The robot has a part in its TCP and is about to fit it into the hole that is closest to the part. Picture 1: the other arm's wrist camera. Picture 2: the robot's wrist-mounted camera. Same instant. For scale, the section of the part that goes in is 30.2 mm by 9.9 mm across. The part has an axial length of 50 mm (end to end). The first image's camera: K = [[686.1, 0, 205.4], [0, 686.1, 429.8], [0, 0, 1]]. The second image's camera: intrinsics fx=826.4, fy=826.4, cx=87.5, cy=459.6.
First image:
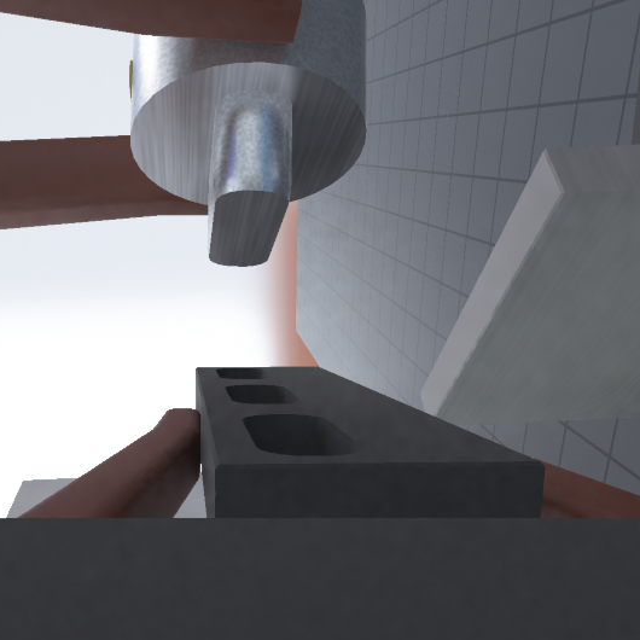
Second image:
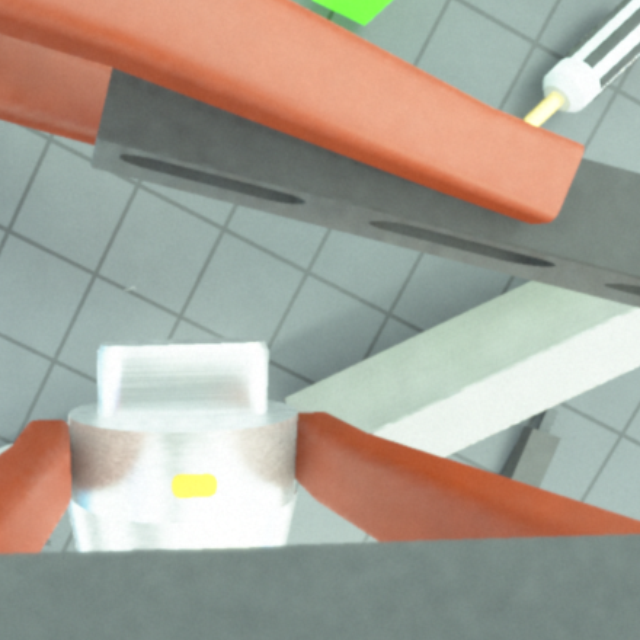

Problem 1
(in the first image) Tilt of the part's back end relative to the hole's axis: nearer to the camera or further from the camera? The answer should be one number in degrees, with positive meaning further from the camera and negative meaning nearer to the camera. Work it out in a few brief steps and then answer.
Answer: If it were straight, the part would be seen about 96° from end-on
It's seen about 111° from end-on
Its back end leans 111 - 96 = 15° further from the camera, so its tip points nearer to the camera
Final answer: 15

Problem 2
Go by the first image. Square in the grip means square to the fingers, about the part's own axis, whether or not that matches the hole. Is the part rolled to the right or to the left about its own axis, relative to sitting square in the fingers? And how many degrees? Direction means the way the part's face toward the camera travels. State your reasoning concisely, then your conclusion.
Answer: Across its tip, its midline runs from (211, 232) to (277, 235)
Square in the fingers, that would run from (211, 232) to (277, 235)
So it's rolled about 0°
Final answer: 0°

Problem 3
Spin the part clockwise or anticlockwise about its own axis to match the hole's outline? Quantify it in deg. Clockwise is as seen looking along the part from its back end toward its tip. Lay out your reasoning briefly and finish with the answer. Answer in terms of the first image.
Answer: Across its tip, its midline runs from (211, 232) to (277, 235)
Matched to the hole, that would run from (211, 232) to (277, 235)
So it's rolled about 0°
Final answer: 0°

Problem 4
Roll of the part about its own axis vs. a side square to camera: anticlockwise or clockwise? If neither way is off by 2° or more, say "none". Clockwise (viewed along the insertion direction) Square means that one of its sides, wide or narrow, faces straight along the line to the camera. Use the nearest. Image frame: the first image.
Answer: anticlockwise

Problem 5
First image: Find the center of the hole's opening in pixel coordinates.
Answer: (295, 431)

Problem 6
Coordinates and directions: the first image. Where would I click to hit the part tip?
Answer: (244, 234)

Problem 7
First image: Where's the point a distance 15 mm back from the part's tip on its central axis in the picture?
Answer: (246, 133)

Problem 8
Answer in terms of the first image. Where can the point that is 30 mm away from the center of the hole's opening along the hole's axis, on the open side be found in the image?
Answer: (299, 223)

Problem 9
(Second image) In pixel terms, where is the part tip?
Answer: (182, 342)

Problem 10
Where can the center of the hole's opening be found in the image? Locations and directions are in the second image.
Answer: (212, 180)

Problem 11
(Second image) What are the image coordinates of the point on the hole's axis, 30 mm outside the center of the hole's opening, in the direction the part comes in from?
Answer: (169, 344)

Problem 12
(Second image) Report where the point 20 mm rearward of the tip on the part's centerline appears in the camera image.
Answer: (181, 451)

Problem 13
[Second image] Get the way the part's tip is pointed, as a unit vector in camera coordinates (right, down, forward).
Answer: [-0.03, -0.97, -0.26]

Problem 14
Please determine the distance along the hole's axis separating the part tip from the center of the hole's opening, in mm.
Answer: 28.6

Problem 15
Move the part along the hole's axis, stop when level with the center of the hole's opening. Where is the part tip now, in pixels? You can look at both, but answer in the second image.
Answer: (225, 176)

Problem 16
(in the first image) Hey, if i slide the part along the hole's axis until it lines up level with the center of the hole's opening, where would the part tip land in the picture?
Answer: (243, 430)

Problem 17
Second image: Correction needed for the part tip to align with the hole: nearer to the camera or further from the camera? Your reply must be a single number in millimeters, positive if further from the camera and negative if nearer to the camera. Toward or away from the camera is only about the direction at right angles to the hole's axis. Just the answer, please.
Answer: 7.5

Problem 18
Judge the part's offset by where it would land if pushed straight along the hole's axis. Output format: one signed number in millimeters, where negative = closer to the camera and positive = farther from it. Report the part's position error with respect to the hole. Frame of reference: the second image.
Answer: -7.5
